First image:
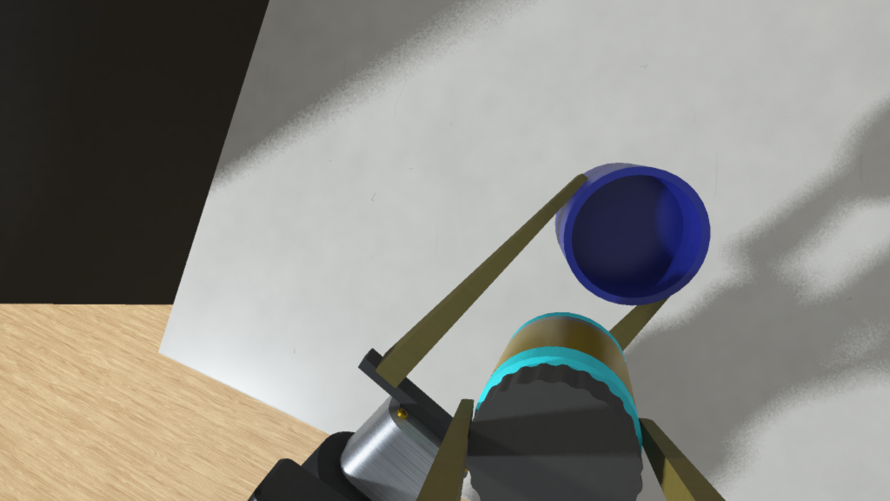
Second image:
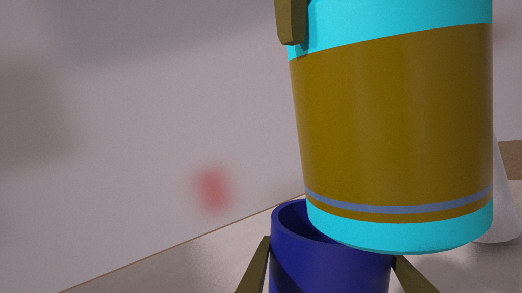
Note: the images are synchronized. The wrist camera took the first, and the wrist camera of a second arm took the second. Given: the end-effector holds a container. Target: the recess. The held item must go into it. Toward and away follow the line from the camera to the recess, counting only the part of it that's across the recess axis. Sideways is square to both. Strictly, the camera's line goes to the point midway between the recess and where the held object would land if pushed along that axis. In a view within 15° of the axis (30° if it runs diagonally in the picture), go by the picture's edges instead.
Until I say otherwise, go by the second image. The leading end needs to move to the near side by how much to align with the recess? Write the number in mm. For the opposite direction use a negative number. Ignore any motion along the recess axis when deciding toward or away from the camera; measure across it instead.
-47.4
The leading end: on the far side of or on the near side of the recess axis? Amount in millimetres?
47.4 mm to the near side
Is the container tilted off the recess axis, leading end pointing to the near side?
No
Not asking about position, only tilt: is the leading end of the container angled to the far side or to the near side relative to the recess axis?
Far side
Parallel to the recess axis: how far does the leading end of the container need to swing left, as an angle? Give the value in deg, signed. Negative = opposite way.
9
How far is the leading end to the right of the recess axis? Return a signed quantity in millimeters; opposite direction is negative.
18.5
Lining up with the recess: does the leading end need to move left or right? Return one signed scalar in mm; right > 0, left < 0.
-18.5
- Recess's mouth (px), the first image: [635, 238]
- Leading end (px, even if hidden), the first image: [563, 369]
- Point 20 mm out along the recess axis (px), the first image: [650, 248]
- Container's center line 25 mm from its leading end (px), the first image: [559, 397]
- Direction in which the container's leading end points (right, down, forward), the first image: [0.27, -0.11, 0.96]
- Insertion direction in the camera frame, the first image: [0.12, -0.21, 0.97]
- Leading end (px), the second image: [390, 214]
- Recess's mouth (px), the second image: [330, 218]
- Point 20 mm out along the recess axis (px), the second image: [333, 174]
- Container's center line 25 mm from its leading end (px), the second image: [383, 119]
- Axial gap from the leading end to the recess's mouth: 23.4 mm
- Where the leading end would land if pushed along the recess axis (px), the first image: [557, 344]
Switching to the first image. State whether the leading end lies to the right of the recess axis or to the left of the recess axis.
Left
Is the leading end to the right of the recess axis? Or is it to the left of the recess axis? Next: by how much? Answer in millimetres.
45.3 mm left
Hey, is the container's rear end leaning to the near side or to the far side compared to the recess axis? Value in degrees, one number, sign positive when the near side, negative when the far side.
9
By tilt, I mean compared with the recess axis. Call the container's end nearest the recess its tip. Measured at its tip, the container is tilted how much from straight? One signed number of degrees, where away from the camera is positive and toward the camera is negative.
+9°
